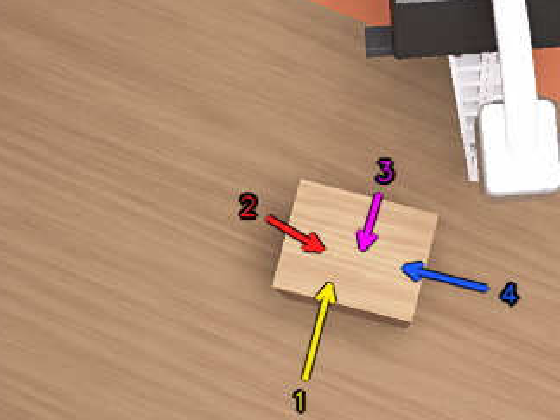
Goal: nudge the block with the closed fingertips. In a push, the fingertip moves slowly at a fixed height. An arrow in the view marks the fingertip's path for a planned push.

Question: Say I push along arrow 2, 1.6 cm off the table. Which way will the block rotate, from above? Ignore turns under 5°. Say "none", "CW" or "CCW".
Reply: none
